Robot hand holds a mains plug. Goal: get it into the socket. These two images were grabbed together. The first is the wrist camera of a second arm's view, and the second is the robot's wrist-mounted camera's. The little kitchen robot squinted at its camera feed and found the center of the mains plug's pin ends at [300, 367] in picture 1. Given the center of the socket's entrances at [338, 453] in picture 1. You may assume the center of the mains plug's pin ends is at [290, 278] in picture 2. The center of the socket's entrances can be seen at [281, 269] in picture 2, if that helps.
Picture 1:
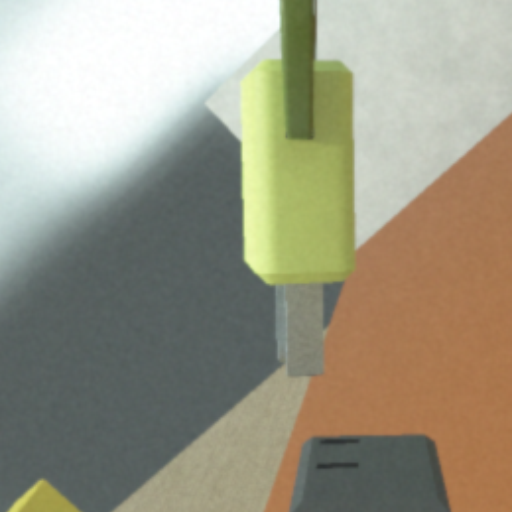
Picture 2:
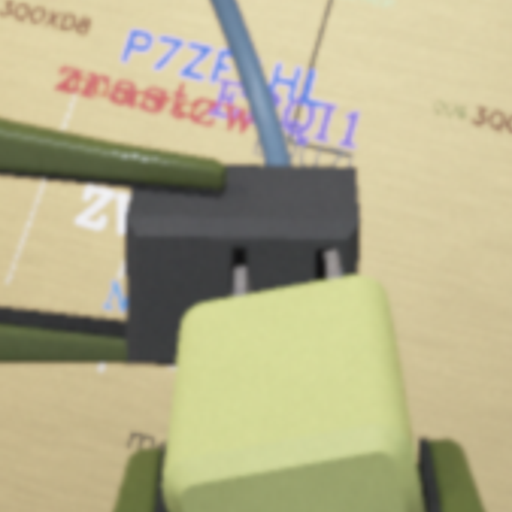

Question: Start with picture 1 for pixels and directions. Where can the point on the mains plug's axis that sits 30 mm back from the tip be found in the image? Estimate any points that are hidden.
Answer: [296, 200]
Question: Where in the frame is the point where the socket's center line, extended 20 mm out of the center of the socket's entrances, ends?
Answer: [336, 344]
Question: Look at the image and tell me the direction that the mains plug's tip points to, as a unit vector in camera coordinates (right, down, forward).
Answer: [0.01, 0.99, 0.11]
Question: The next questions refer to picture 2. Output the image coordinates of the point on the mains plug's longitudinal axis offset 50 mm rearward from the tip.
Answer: [295, 501]
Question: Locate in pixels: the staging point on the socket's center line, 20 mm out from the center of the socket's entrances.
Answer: [278, 337]
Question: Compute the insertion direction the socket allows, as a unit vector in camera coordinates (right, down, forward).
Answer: [0.00, -0.33, 0.95]
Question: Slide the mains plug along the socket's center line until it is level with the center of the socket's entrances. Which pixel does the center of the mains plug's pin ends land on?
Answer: [291, 229]
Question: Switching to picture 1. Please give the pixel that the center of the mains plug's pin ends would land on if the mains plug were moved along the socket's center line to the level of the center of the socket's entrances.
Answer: [301, 451]
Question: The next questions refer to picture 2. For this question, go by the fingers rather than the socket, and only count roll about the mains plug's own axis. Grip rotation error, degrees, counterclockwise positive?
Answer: +10°
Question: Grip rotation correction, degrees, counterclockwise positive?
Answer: -10°
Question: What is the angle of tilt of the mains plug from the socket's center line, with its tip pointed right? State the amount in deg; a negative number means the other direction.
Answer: -1
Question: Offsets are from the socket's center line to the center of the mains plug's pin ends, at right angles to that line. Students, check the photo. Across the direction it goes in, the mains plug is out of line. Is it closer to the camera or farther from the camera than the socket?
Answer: Closer
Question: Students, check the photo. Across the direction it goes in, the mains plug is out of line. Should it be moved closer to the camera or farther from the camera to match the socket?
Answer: Farther
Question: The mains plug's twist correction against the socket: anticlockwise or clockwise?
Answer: The twist correction is clockwise.
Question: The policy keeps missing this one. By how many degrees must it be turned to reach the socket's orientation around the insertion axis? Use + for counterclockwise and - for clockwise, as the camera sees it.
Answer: -12°
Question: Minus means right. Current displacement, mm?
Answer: -1.3 mm
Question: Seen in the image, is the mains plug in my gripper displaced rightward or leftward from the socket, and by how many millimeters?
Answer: Rightward, 1.3 mm
